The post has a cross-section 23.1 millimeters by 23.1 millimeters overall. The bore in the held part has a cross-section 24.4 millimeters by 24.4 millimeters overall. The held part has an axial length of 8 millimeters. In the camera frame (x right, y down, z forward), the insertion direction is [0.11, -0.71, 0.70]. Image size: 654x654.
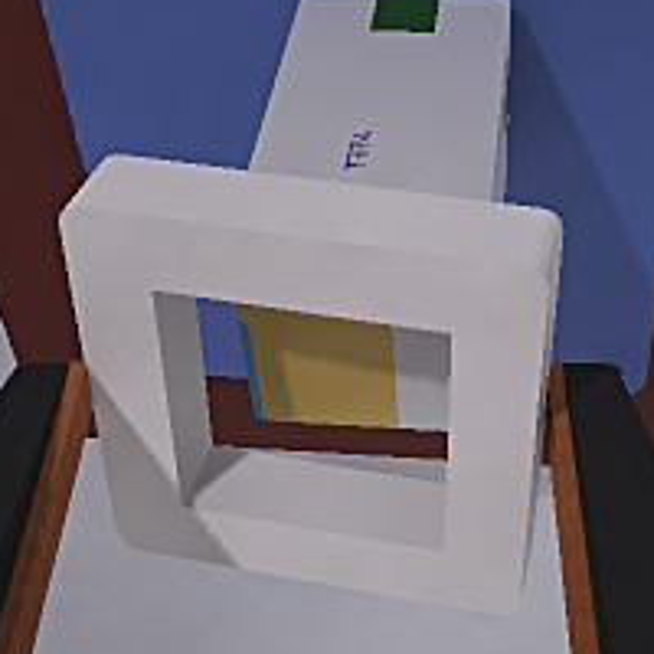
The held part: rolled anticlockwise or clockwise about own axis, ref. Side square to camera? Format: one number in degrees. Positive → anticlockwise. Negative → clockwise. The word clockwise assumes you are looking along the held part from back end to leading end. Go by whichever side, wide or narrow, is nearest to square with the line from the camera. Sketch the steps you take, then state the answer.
Across its leading end, its midline runs from (127, 334) to (547, 398)
Square to the camera, that would run from (130, 279) to (530, 450)
So it's rolled about 19° anticlockwise
=> 19
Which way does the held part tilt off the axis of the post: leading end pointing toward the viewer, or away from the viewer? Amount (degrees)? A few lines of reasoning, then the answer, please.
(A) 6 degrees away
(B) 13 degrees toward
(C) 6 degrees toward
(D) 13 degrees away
Leading end at (331, 365)
10 mm back along its center line: (299, 440)
If it were straight, that would be at (314, 452)
The difference has a component of 7.9 px toward the viewer
At about 7.58 px/mm, that's 7.9 / 7.58 = 1.0 mm
Its back end leans asin(1.0 / 10) = 6° that way, so its leading end points away from the viewer
=> A
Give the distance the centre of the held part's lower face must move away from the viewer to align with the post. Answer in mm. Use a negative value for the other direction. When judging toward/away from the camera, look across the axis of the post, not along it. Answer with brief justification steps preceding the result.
Leading end at (331, 365), post at (358, 358)
Gap along the axis ≈ 4.6 mm
Pushed straight on, it lands at (339, 329)
Its miss has a component of 25.4 px toward the viewer
Scale that way ≈ 7.49 px/mm
Offset = 25.4 / 7.49 = 3.4 mm
=> 3.4
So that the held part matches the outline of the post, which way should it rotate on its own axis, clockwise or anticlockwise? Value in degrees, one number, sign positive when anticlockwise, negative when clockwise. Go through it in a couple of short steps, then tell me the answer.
Across its leading end, its midline runs from (127, 334) to (547, 398)
Matched to the post, that would run from (128, 338) to (547, 394)
So it's rolled about 1° clockwise
=> 1
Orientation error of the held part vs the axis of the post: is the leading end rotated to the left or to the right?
Right
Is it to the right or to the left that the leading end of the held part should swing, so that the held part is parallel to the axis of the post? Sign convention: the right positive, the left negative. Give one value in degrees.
-8
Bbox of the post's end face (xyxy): [245, 278, 461, 431]
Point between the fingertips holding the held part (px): (318, 378)
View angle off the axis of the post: 47 degrees
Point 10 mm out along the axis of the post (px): (343, 440)
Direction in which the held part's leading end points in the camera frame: [0.22, -0.60, 0.77]
